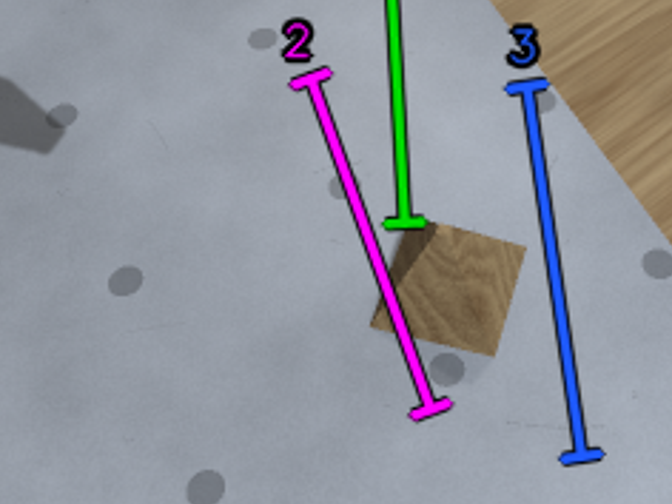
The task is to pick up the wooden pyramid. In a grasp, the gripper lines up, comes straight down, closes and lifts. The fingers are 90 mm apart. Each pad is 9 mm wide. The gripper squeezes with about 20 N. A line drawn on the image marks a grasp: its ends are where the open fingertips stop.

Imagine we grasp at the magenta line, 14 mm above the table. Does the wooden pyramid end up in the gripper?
No.
